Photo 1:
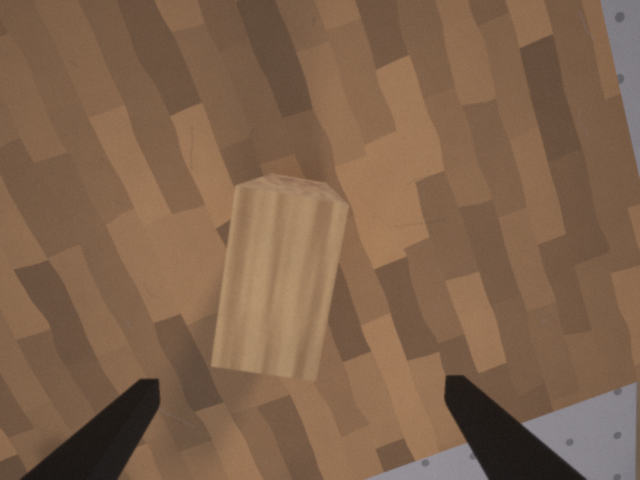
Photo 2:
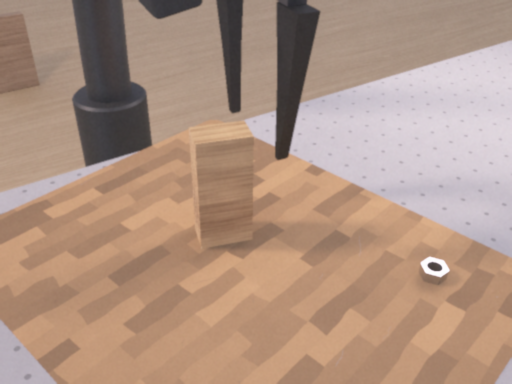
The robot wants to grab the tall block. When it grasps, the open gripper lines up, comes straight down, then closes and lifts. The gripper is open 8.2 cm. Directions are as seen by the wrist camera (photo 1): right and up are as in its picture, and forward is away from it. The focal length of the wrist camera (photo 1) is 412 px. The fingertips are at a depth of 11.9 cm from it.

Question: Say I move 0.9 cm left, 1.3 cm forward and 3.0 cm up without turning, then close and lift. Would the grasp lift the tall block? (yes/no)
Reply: yes

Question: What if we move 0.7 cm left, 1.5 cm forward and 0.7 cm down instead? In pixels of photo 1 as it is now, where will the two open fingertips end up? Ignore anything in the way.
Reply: (155, 396) and (410, 393)

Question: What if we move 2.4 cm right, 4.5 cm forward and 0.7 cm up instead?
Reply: (265, 329) and (471, 328)

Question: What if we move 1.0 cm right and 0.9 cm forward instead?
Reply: (205, 379) and (469, 376)

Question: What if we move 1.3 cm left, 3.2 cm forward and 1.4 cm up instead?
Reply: (158, 320) and (384, 319)
